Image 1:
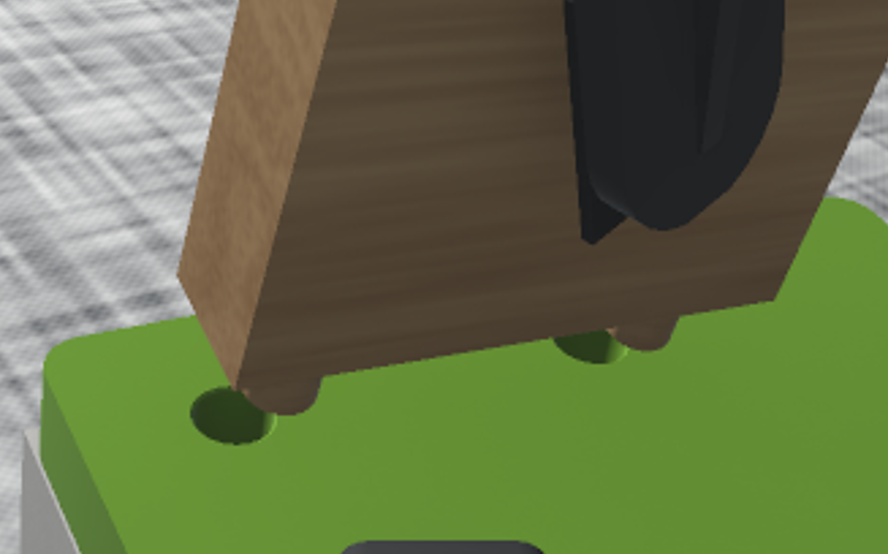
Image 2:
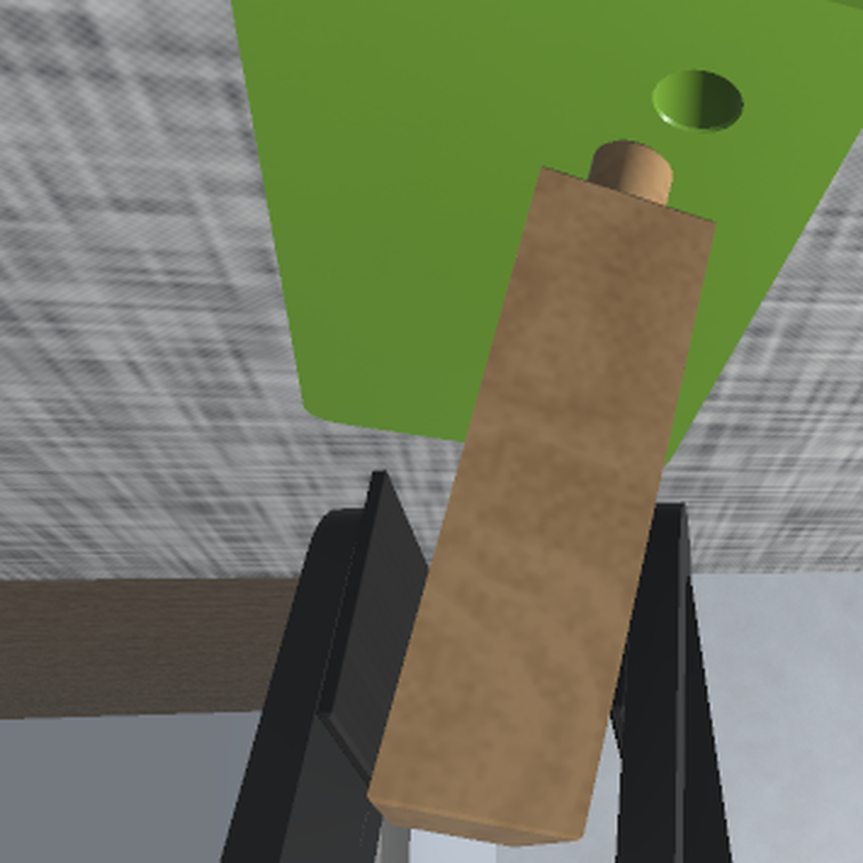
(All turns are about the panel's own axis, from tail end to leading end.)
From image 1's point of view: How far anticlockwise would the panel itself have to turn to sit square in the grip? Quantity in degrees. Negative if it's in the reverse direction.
16
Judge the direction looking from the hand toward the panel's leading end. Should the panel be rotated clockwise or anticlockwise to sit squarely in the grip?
anticlockwise
